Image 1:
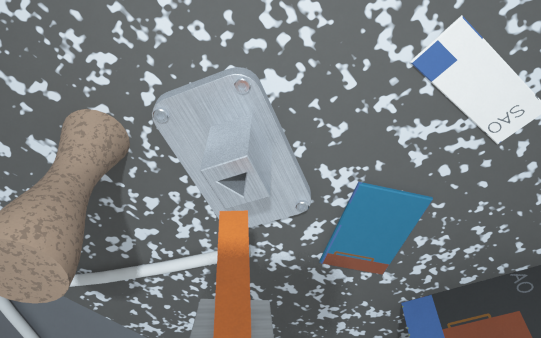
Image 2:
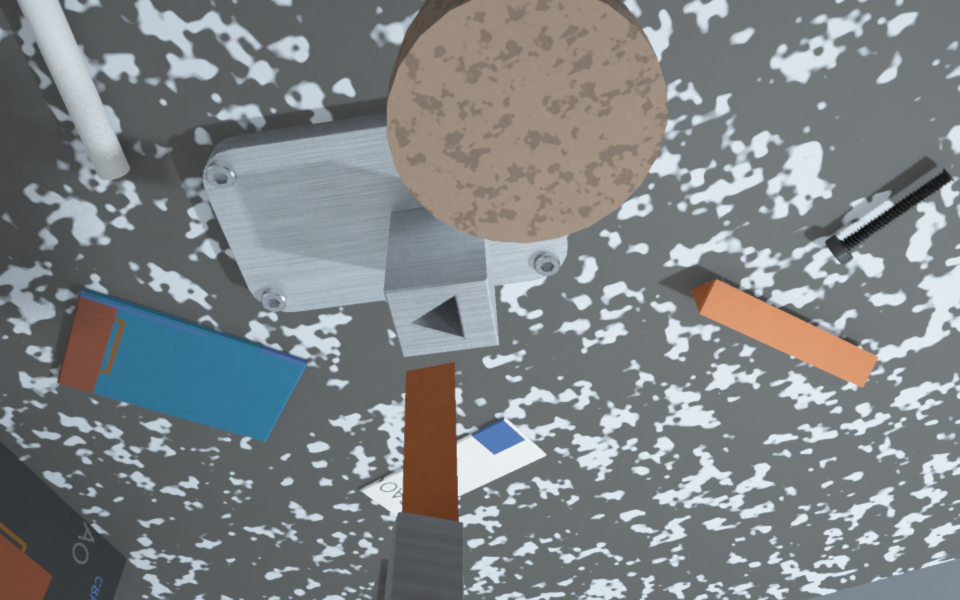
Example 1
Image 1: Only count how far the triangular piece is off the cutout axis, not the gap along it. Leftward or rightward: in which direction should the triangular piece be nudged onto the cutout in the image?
Leftward
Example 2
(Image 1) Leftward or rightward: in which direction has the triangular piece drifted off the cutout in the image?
Rightward
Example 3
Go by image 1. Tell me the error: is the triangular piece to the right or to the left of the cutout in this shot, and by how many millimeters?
To the right, 0.9 millimeters
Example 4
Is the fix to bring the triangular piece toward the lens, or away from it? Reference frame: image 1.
Toward the lens, 1.5 mm.
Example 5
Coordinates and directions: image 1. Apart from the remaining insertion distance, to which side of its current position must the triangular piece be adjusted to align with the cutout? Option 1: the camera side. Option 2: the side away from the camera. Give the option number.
1
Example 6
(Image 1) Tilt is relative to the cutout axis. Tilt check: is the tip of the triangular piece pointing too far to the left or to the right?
left
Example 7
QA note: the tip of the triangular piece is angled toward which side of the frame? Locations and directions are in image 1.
Left
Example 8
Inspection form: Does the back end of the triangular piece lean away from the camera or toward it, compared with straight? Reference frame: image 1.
The back end leans 2° toward the camera.
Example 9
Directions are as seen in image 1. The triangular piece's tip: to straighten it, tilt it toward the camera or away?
Toward, by 2°.
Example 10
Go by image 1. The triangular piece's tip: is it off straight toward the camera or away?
Away, by 2°.
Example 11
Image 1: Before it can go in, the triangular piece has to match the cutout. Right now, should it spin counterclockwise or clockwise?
counterclockwise
